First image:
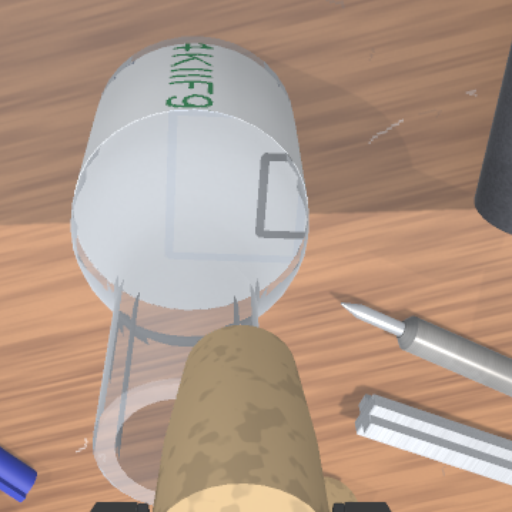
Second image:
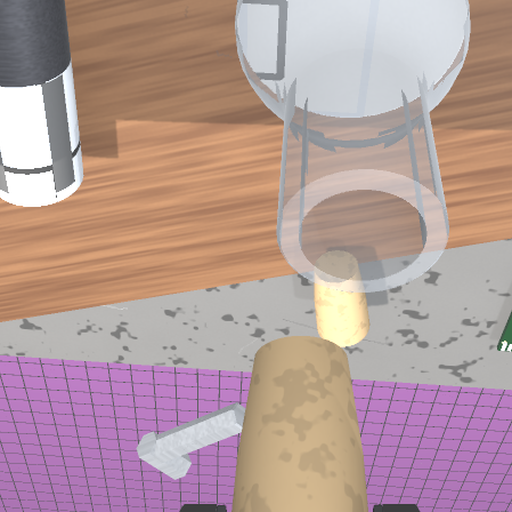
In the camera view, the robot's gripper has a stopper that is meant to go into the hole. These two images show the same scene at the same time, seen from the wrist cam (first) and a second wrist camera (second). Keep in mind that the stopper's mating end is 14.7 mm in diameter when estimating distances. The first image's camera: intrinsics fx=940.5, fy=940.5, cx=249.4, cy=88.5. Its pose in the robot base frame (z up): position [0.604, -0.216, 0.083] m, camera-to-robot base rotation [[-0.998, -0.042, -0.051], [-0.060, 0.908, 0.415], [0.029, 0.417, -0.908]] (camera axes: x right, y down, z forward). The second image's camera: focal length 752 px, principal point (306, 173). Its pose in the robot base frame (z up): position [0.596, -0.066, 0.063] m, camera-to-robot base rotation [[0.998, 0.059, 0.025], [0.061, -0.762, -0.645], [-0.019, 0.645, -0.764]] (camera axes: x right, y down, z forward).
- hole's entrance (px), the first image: (179, 448)
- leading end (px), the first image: (240, 373)
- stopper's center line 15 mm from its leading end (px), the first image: (240, 472)
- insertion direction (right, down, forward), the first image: [-0.03, -0.42, 0.91]
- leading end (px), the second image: (301, 360)
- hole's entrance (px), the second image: (362, 237)
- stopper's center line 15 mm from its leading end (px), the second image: (300, 478)
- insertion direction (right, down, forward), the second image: [0.02, -0.64, 0.76]
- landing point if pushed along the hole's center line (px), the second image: (302, 324)
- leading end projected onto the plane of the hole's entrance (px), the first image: (239, 337)

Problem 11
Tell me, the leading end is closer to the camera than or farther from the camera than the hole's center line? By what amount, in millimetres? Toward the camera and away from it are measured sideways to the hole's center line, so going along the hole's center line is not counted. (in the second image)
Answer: farther, 16 mm

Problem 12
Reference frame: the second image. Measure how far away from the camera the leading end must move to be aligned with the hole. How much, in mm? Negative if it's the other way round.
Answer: -16

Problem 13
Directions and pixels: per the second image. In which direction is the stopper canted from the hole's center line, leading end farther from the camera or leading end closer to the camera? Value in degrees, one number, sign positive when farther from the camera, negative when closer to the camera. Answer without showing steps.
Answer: -6

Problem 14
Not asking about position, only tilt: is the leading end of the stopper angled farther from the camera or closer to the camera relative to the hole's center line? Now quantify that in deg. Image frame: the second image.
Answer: closer, 6°
